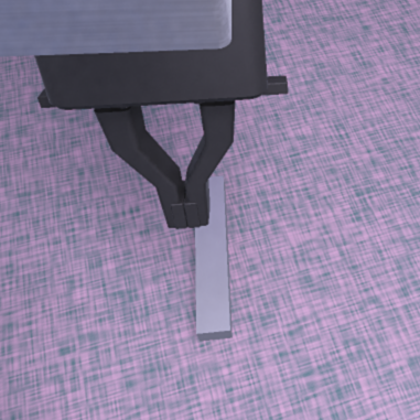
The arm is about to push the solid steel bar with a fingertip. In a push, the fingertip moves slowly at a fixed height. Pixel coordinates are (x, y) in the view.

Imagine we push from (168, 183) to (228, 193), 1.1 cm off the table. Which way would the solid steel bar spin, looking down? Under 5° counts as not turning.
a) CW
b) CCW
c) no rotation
a
